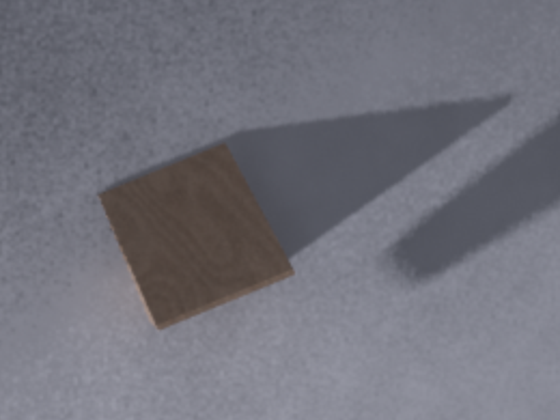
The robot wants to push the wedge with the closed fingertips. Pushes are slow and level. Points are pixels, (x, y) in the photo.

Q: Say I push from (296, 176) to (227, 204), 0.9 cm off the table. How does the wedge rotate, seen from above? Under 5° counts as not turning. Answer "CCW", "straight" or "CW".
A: CCW
